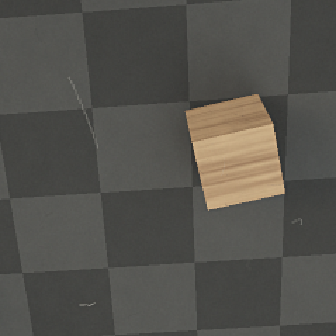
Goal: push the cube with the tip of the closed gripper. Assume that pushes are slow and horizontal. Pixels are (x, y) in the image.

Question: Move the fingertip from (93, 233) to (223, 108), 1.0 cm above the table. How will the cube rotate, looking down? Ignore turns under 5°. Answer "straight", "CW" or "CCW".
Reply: CW
